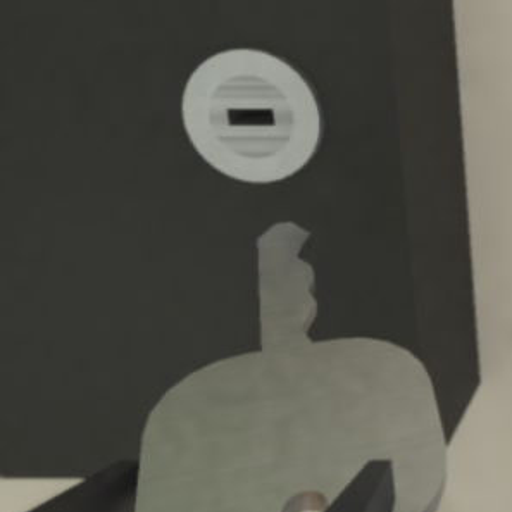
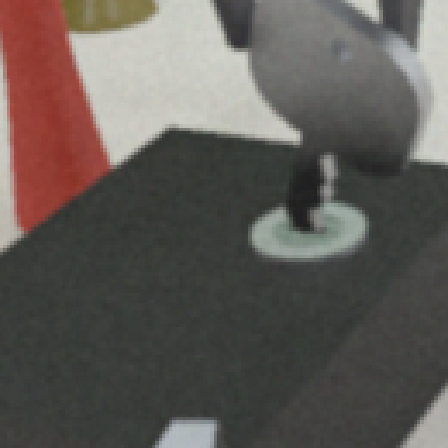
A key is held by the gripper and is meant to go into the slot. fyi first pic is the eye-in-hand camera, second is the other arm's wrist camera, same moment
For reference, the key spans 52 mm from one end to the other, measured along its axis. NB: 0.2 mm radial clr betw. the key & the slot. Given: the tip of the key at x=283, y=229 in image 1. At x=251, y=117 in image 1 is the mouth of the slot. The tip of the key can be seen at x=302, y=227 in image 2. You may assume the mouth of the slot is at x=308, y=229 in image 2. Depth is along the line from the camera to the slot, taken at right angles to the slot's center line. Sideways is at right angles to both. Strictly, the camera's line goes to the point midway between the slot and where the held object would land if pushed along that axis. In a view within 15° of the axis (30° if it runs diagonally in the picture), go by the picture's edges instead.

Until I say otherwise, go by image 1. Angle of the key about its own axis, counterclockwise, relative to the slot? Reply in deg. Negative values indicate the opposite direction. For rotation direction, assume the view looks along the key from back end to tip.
-8
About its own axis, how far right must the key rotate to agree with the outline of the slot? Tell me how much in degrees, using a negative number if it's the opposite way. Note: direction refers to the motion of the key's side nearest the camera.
-8
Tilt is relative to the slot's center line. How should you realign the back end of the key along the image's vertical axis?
Tilt it up
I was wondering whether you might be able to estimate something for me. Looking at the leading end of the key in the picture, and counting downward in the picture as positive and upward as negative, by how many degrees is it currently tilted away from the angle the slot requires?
-29°
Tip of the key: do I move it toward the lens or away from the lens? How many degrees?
Toward the lens, 15°
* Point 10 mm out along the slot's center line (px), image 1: x=210, y=132
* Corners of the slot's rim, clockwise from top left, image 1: x=226, y=108, x=273, y=108, x=275, y=125, x=229, y=125
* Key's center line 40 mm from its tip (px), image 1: x=301, y=463
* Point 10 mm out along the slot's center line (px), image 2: x=302, y=176
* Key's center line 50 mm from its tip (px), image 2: x=350, y=26
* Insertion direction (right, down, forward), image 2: [0.08, 0.88, 0.47]
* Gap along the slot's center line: 8.9 mm
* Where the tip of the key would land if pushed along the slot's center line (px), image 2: x=308, y=276
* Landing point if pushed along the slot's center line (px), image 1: x=314, y=208
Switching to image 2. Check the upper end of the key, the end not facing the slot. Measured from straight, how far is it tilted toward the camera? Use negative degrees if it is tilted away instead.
31°
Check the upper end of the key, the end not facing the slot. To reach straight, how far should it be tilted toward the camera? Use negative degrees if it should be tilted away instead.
-31°
